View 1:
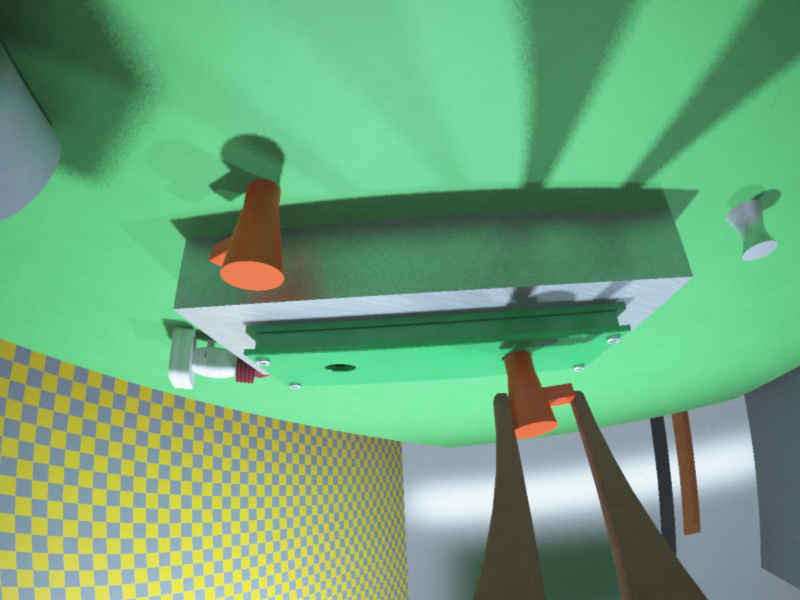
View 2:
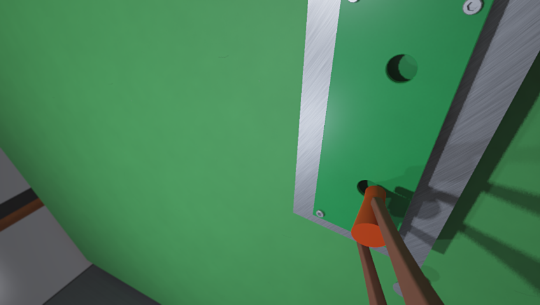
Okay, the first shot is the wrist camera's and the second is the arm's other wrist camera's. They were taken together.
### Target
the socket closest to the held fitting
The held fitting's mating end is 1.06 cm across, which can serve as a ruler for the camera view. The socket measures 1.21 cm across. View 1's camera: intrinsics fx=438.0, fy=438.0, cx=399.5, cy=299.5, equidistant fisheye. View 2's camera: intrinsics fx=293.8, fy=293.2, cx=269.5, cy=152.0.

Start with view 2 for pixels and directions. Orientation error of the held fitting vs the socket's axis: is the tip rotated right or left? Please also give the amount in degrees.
12° left
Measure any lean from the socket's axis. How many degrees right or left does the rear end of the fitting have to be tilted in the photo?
12° left.
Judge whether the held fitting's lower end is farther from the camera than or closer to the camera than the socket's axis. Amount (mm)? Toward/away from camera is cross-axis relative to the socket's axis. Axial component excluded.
1.5 mm closer
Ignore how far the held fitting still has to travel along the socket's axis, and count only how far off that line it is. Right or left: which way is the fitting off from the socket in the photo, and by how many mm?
Right, 4.2 mm
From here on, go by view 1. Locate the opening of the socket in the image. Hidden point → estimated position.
(517, 357)
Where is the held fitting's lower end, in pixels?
(517, 357)
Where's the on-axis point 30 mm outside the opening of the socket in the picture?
(525, 434)
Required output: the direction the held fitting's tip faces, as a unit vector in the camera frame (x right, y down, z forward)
[-0.08, -0.81, 0.58]
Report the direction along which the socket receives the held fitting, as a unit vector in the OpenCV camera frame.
[-0.04, -0.92, 0.39]
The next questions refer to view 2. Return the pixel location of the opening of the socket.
(367, 189)
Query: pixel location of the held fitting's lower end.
(375, 192)
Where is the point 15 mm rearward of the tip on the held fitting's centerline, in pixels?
(372, 213)
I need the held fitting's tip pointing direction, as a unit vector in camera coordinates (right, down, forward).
[0.35, -0.60, 0.72]
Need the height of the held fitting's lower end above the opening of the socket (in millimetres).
1.2
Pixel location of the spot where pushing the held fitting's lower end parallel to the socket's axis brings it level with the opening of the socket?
(376, 191)
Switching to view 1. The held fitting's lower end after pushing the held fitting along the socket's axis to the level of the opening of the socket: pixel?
(516, 354)
